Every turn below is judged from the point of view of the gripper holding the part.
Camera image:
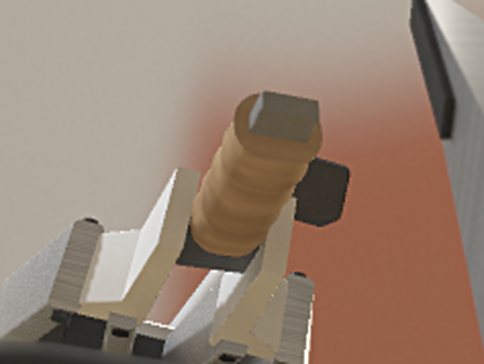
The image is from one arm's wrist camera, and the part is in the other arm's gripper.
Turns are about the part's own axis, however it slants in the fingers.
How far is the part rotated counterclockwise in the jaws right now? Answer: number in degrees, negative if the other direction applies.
-7
